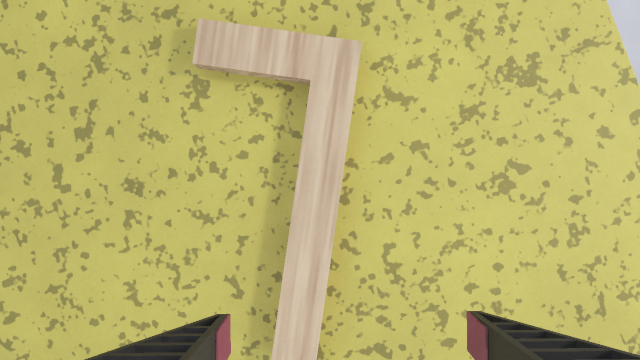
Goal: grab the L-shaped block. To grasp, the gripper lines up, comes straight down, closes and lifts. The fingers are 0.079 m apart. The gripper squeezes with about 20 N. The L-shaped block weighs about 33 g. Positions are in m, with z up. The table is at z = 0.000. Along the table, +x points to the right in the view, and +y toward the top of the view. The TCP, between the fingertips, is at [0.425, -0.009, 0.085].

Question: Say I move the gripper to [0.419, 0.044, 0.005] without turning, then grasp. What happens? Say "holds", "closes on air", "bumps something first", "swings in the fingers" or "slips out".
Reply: holds

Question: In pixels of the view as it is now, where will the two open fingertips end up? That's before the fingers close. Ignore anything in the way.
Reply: [250, 175] and [408, 172]
